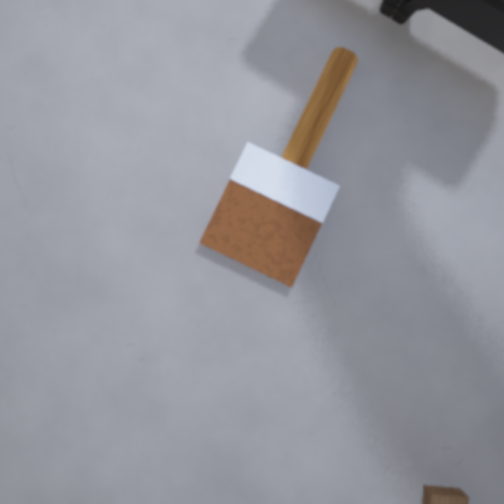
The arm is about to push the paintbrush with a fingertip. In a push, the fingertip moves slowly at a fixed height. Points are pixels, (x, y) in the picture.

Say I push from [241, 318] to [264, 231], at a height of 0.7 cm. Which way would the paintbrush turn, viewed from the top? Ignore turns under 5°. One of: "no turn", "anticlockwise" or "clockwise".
no turn
